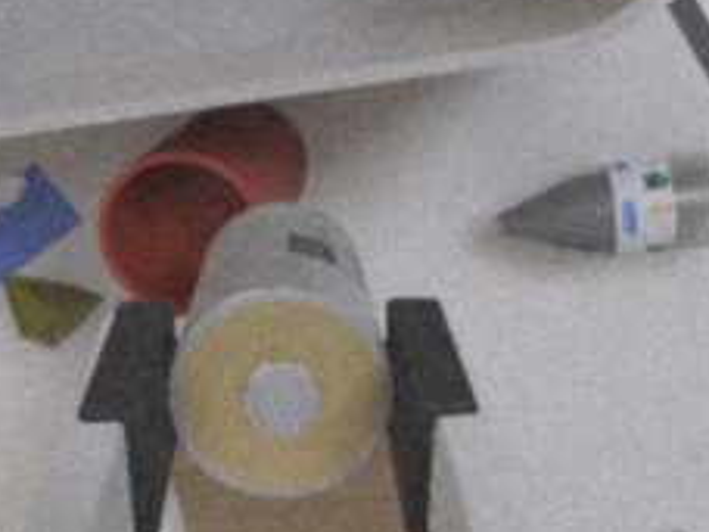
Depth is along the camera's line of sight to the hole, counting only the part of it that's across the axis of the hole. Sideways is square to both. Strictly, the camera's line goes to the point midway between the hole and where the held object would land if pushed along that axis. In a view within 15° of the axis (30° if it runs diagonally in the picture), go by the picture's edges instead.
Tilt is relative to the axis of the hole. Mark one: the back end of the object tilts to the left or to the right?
right
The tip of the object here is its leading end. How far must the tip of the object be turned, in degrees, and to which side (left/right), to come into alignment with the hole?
5 degrees, right
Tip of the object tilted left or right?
Left
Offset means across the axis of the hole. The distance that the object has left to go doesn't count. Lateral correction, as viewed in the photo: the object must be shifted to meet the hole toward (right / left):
Left
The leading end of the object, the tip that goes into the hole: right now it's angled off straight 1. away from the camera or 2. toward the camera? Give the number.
1
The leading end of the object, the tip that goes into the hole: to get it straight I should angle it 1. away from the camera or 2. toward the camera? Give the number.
2
